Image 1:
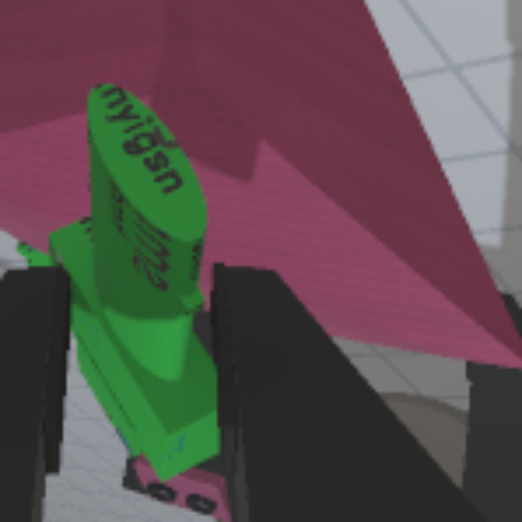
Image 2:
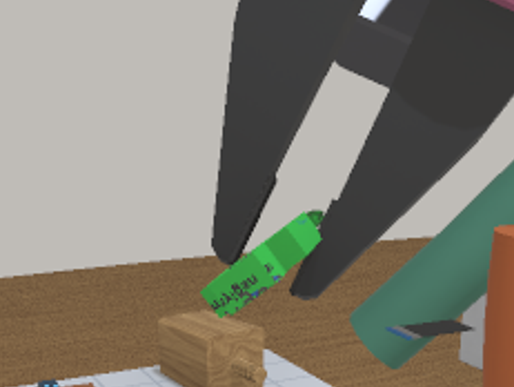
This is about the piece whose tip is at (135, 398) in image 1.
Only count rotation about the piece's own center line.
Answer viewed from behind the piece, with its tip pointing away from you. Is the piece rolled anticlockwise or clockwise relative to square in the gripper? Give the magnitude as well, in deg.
Anticlockwise, 29.2 degrees
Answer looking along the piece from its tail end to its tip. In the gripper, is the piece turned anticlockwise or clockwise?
Anticlockwise
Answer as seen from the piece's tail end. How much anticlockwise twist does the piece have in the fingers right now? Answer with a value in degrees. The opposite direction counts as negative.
29.2
